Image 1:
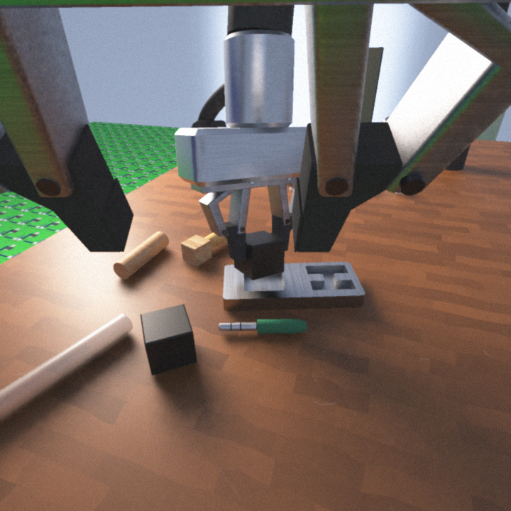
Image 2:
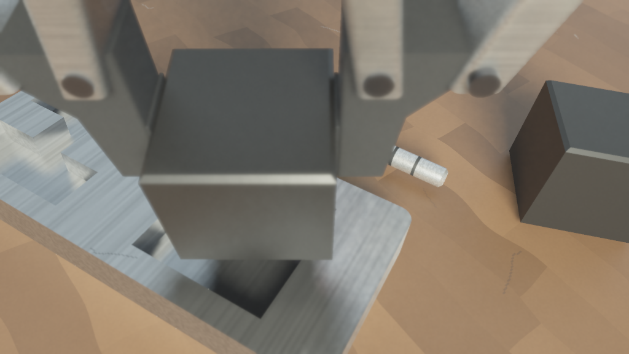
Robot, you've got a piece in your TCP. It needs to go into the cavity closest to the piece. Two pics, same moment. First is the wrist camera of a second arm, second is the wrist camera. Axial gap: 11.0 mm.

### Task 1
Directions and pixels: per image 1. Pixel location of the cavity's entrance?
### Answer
(263, 278)

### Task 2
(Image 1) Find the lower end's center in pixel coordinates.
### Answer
(258, 270)

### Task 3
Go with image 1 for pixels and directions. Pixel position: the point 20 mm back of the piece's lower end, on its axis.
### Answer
(258, 249)

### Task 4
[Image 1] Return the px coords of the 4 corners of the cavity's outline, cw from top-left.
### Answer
(243, 268), (281, 267), (285, 290), (244, 291)

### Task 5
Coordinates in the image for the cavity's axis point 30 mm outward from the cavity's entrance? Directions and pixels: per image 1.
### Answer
(264, 250)

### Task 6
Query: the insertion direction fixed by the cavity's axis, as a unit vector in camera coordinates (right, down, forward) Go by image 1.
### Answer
[0.01, 0.86, 0.52]

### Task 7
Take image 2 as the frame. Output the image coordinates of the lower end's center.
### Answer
(261, 197)

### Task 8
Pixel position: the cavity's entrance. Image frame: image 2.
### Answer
(239, 226)

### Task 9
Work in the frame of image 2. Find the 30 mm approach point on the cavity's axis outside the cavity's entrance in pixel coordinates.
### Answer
(235, 134)

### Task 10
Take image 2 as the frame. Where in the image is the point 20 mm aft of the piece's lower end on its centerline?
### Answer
(251, 143)

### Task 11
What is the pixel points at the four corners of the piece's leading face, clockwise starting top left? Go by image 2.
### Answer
(205, 146), (326, 146), (327, 257), (187, 257)

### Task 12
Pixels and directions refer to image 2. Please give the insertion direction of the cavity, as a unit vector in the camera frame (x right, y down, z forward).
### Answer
[-0.08, 0.69, 0.72]

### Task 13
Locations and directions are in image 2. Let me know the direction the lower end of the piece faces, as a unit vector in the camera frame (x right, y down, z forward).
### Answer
[0.01, 0.57, 0.82]

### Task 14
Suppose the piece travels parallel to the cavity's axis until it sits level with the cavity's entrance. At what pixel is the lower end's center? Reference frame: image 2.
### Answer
(261, 226)

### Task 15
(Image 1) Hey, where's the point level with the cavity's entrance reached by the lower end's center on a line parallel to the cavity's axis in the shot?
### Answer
(258, 280)

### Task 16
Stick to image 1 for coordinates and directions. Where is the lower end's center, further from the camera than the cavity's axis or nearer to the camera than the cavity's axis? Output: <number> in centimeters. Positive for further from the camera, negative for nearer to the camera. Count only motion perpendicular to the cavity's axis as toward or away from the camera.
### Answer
-0.31

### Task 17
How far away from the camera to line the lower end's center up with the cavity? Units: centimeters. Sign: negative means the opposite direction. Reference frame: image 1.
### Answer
+0.31

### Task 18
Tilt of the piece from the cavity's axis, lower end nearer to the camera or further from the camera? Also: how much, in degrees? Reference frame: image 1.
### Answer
11 degrees nearer

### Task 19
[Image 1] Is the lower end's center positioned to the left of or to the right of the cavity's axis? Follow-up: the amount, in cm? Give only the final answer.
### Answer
0.45 cm left

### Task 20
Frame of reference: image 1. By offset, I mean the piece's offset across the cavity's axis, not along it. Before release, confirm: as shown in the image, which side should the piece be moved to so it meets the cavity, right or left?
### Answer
Right

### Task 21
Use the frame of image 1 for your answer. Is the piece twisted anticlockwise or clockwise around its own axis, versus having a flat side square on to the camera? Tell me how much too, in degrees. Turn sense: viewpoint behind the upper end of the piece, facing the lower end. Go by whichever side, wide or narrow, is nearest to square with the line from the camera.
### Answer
32 degrees anticlockwise

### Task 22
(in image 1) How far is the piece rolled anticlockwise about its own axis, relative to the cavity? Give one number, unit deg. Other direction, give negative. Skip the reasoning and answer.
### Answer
+29

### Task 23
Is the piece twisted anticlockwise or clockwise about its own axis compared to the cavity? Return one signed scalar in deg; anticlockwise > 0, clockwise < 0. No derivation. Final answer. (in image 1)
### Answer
+29

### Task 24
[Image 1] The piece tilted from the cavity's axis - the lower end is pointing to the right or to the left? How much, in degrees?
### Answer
0 degrees
